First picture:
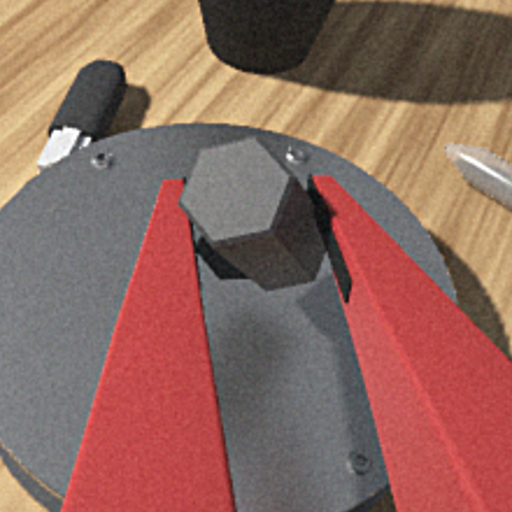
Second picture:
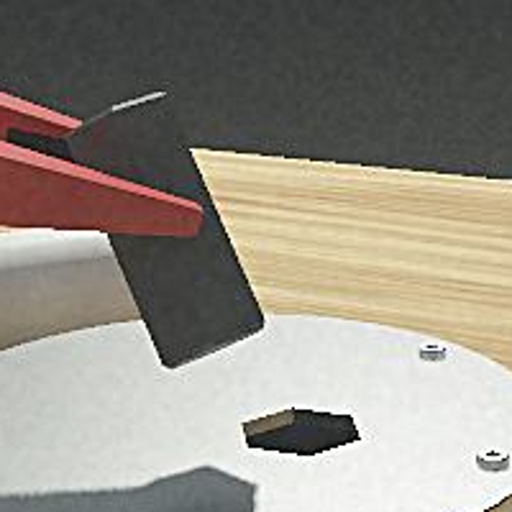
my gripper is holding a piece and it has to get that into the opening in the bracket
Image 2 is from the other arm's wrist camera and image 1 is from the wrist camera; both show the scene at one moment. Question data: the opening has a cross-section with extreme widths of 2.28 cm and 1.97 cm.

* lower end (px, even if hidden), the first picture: (284, 247)
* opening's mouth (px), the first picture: (239, 246)
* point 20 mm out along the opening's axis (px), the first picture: (248, 194)
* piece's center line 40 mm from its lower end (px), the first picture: (239, 194)
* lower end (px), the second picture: (216, 349)
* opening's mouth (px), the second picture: (300, 431)
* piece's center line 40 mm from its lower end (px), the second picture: (123, 134)
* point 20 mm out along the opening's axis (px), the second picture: (296, 322)
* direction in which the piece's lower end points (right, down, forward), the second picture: [0.39, 0.90, -0.16]
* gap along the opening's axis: 19 mm
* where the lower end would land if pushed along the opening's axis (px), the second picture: (221, 451)
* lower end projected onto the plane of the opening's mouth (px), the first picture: (273, 293)

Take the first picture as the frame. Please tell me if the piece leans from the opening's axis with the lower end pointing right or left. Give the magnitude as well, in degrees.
right, 16°

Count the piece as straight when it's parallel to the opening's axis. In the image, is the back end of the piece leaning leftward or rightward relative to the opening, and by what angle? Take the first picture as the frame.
Leftward, 16°

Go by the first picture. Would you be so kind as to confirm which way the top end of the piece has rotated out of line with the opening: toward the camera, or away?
Toward

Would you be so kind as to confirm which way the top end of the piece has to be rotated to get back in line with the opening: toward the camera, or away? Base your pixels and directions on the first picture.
Away

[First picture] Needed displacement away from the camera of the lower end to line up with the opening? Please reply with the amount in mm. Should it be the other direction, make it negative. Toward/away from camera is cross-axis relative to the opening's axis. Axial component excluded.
12

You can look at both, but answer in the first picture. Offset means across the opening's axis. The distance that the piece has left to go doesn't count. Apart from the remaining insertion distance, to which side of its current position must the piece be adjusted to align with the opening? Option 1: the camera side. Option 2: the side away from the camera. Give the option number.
2

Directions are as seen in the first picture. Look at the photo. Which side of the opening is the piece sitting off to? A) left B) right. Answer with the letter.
B

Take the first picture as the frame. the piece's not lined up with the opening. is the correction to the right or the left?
to the left

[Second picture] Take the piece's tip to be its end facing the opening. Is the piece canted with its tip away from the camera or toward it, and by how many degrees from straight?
Tip toward the camera, 22°
